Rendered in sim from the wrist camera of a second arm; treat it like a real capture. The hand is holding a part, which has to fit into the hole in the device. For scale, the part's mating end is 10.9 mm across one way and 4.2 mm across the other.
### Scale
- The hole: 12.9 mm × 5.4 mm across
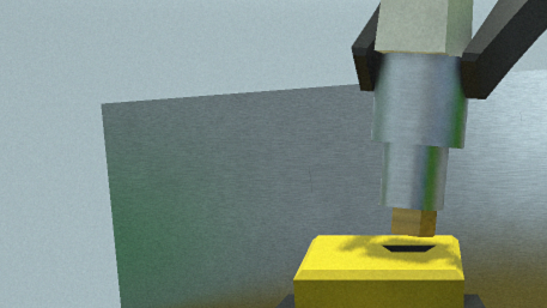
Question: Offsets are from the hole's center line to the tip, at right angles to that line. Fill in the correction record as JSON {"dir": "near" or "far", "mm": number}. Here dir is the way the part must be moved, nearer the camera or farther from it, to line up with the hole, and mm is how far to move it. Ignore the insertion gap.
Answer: {"dir": "far", "mm": 2}
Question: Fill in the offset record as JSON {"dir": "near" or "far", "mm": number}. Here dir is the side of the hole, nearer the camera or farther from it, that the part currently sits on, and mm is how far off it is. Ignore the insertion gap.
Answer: {"dir": "near", "mm": 2}
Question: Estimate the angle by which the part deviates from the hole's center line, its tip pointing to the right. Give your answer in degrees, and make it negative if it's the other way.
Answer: -5
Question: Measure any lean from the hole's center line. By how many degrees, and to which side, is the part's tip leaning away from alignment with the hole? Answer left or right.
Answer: 5 degrees, left
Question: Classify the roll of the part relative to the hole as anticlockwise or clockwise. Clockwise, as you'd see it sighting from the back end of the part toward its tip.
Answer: Clockwise
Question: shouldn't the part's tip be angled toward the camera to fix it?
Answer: no
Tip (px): [408, 234]
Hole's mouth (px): [408, 248]
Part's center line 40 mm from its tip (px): [424, 47]
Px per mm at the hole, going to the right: 4.4
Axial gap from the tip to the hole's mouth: 0.4 cm
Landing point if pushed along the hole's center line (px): [408, 250]
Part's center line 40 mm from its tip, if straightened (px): [407, 44]
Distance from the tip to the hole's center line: 0.2 cm
